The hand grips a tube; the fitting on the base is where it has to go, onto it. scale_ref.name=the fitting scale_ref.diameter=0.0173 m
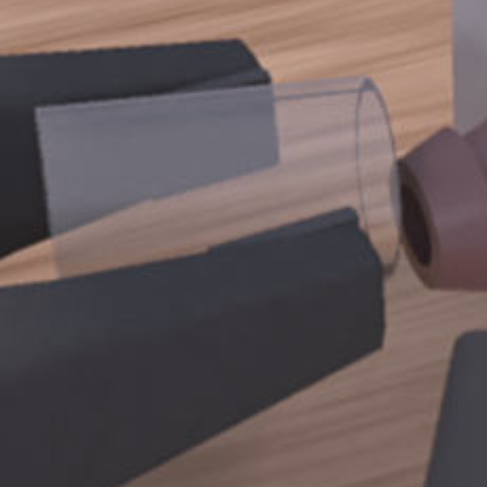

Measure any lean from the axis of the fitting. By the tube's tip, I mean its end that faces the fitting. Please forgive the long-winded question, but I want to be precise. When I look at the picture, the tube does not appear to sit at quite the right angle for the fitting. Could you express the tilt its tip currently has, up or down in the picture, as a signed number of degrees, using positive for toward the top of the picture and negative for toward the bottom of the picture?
-9.6°

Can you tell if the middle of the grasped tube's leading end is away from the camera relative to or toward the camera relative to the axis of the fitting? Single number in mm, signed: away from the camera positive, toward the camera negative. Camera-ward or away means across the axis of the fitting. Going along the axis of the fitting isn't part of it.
-1.7

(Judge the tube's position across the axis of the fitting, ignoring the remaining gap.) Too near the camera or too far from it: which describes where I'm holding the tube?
Too near the camera.

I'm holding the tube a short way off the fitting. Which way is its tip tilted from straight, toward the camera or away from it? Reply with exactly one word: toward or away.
toward

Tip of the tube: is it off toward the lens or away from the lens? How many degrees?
Toward the lens, 3.5°

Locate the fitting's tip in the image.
[414, 225]

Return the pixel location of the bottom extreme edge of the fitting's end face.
[433, 290]

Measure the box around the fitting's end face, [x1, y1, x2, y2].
[389, 160, 441, 290]

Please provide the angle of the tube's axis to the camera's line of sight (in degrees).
78.1

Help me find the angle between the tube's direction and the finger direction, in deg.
10.2

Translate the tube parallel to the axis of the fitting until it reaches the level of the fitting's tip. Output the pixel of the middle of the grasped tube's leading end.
[404, 171]

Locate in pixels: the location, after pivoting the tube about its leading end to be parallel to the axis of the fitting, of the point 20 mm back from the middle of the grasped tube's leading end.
[183, 235]
